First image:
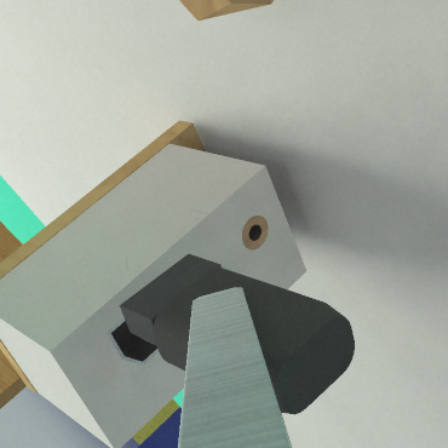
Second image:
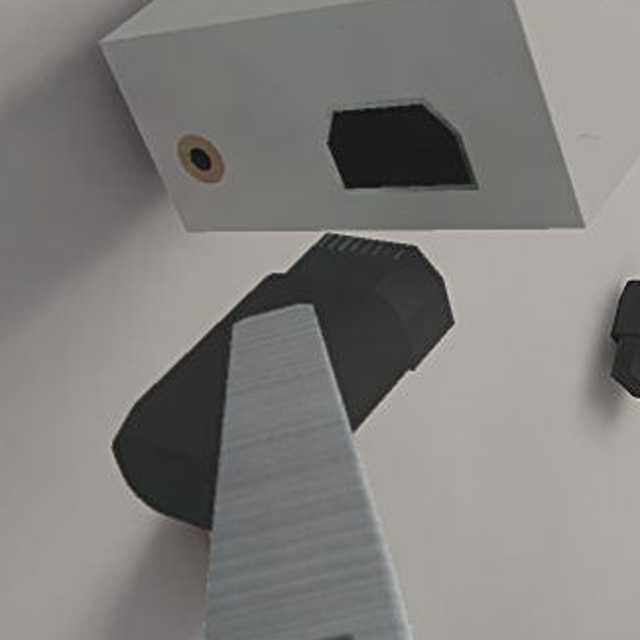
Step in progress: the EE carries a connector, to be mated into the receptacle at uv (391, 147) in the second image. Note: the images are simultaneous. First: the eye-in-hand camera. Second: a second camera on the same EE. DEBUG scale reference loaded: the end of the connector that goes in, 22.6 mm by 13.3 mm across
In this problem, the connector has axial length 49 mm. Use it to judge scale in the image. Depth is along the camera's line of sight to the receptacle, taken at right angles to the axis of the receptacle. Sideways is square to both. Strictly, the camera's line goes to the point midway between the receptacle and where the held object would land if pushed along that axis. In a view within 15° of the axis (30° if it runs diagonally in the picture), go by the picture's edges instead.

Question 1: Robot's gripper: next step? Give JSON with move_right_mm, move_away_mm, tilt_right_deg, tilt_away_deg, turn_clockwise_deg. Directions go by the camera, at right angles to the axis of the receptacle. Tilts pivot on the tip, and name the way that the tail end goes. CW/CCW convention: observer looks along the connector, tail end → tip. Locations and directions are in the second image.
{"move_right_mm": -11.6, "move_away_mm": -7.8, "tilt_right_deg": 2, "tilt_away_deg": -2, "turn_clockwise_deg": -7}
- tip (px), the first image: (162, 301)
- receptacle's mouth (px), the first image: (154, 323)
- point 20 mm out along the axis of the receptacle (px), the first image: (202, 348)
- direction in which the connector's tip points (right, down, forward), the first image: [-0.62, -0.23, 0.75]
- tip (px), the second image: (381, 274)
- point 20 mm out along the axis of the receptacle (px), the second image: (322, 220)
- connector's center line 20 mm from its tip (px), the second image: (305, 354)
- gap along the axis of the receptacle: 14 mm
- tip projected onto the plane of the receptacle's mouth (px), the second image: (424, 224)
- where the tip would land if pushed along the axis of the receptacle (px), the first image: (130, 286)

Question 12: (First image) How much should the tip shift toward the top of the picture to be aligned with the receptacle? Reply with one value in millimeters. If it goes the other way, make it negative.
-6

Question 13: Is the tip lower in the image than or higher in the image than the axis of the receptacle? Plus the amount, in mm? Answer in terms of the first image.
6 mm higher
